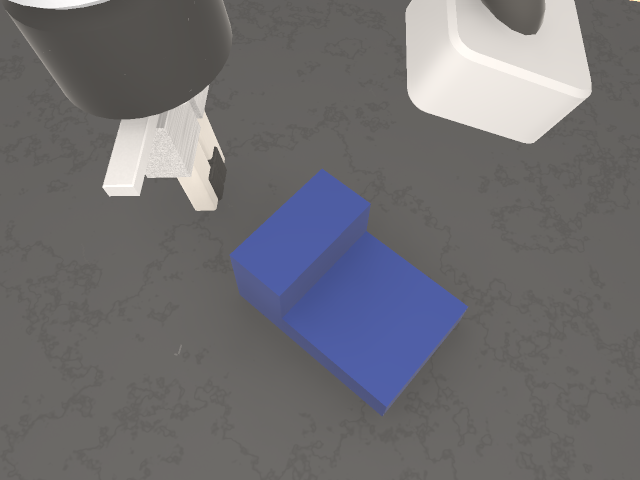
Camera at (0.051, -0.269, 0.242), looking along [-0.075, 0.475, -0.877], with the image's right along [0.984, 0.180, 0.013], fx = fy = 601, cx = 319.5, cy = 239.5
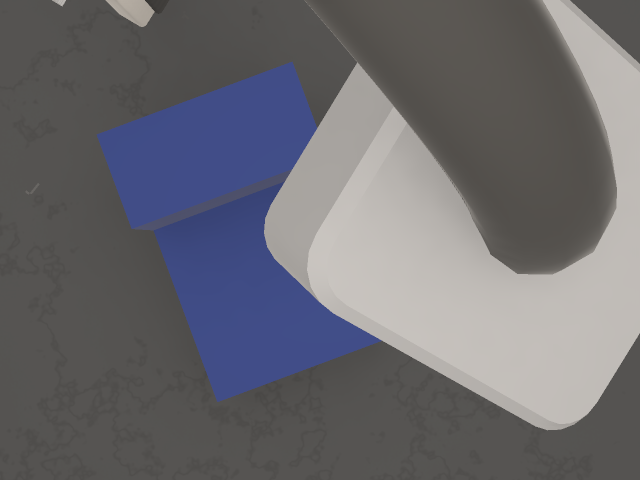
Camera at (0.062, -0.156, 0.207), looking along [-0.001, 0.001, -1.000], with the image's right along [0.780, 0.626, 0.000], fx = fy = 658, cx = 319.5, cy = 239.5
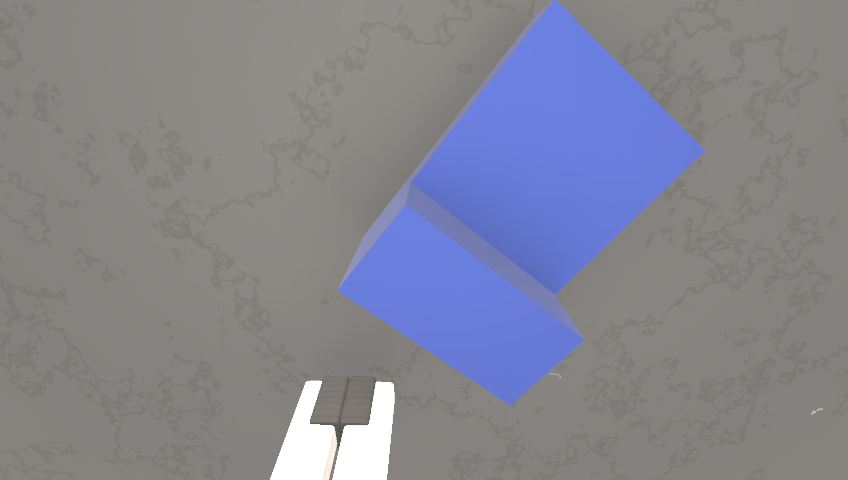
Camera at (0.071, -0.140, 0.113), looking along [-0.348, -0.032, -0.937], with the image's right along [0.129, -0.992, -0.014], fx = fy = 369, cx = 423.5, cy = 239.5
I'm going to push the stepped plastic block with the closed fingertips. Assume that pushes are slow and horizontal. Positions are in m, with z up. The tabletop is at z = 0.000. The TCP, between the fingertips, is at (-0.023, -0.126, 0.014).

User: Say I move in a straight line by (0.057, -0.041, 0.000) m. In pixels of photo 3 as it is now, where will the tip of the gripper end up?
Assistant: (504, 249)

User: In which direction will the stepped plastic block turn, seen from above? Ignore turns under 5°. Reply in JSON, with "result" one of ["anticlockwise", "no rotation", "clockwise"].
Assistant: {"result": "anticlockwise"}

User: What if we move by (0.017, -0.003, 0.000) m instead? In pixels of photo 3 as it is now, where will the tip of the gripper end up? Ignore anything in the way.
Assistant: (363, 347)

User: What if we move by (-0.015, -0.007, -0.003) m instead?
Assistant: (369, 419)
